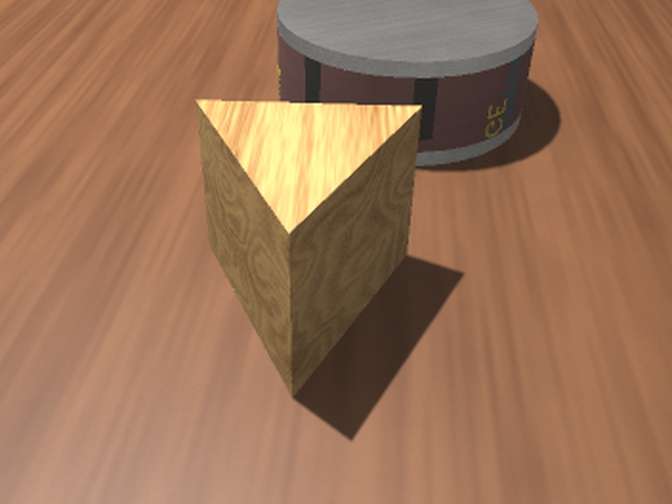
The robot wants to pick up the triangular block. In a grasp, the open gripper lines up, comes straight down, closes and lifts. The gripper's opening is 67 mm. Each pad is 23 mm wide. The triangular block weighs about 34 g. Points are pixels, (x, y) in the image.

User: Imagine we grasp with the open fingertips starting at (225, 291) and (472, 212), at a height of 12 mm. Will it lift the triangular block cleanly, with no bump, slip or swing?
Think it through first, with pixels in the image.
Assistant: Way in: clear.
The fingers overlap it by 32 mm from their tips.
Width at the pads: 45 mm
Once gripped, the pads press on it head-on.
Weight: about 34 g
Center of mass: (302, 221), 7 mm horizontally from the middle of where it's gripped
The pads can hold that.
Answer: Yes
